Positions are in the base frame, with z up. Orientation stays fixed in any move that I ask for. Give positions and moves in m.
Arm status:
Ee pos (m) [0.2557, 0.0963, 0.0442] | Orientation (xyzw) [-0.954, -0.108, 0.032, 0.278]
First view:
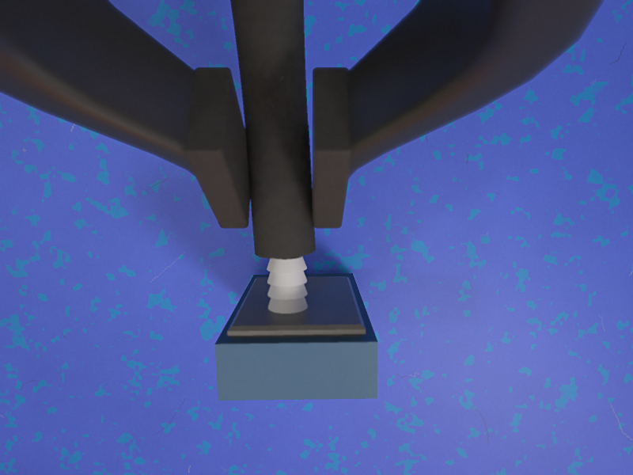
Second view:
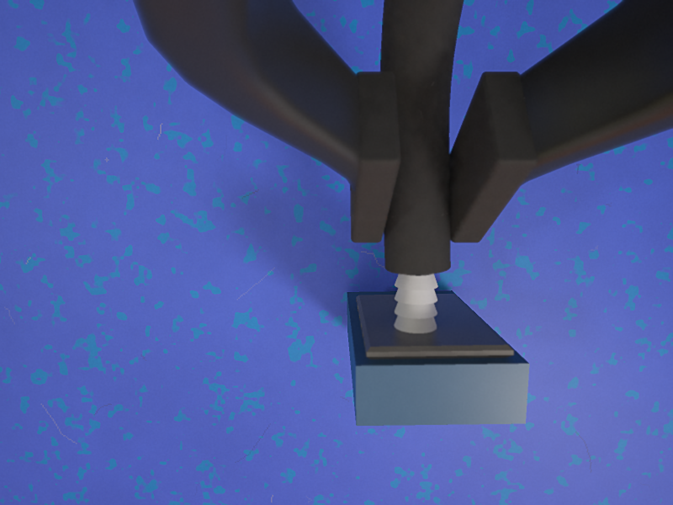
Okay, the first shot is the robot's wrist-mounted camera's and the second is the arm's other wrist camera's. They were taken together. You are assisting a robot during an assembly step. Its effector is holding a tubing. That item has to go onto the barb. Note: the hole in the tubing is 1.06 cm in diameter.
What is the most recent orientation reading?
[-0.954, -0.108, 0.032, 0.278]
